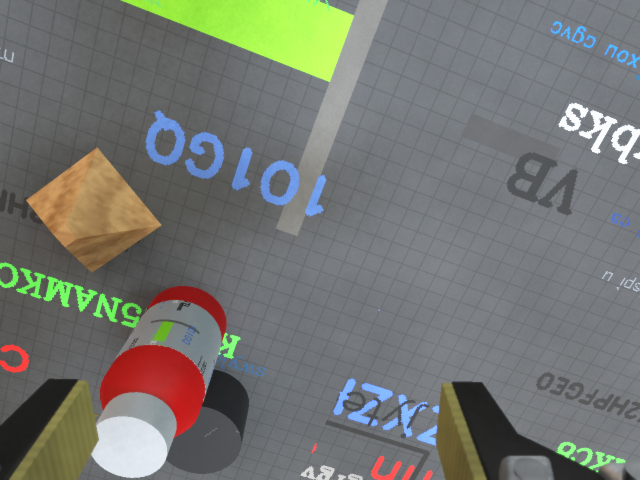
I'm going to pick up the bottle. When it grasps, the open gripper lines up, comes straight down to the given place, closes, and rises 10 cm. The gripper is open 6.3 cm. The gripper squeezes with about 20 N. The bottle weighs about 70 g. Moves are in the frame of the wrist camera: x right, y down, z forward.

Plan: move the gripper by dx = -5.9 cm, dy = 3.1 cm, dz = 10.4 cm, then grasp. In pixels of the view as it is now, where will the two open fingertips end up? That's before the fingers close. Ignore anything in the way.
(56, 403) and (222, 405)

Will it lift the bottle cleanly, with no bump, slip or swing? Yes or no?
Yes

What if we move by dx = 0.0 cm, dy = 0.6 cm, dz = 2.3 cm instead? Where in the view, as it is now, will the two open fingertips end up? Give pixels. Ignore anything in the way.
(137, 405) and (415, 407)
